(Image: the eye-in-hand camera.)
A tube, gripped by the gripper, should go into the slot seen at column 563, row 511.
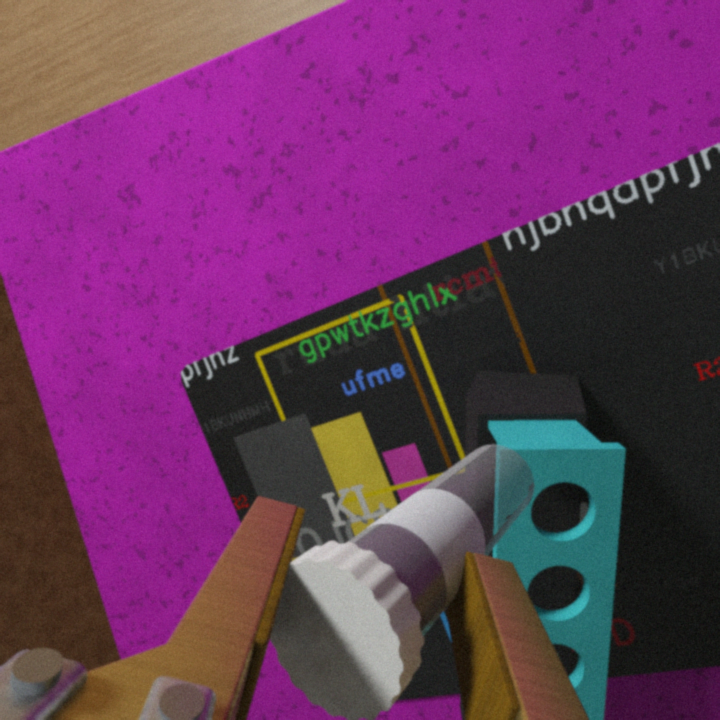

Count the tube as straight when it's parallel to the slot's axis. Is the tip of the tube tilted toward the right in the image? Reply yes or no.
yes
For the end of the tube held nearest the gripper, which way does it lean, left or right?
left
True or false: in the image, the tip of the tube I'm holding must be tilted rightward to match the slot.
False
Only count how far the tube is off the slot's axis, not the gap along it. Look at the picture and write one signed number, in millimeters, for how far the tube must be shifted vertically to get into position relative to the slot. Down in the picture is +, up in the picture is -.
+24.7 mm
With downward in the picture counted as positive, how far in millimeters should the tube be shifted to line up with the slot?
+24.7 mm
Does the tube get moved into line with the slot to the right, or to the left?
right
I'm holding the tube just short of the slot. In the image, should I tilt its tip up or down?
Up
